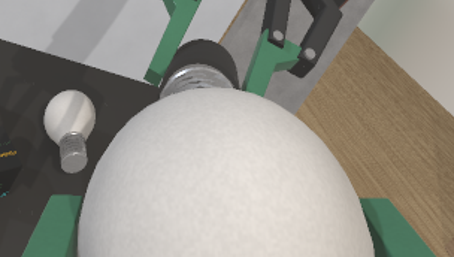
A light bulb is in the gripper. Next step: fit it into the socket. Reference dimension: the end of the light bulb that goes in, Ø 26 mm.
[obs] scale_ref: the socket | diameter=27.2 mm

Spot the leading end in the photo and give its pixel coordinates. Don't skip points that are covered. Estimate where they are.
[199, 105]
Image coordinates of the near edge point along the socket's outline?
[203, 64]
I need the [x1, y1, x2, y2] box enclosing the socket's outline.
[162, 64, 236, 140]
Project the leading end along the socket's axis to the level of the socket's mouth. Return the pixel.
[201, 82]
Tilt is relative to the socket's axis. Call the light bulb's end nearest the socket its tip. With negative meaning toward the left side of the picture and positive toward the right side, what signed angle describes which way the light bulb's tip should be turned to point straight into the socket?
+6.6°
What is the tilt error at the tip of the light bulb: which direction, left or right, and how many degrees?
Left, 6.6°
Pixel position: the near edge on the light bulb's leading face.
[203, 68]
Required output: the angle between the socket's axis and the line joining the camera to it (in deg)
17.1
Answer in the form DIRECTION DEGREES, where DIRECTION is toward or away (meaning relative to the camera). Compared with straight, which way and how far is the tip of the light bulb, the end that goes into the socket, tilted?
toward 5.7
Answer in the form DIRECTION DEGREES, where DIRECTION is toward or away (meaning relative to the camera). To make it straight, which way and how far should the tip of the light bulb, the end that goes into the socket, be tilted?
away 5.7
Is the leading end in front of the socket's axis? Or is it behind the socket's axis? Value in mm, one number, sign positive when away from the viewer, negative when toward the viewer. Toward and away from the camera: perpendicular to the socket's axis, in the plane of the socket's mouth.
-6.9
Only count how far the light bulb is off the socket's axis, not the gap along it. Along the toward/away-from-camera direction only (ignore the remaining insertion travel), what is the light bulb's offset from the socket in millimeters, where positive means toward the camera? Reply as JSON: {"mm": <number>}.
{"mm": 6.9}
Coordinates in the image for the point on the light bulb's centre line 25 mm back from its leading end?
[205, 147]
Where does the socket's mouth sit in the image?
[199, 101]
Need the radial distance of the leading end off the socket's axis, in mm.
6.9
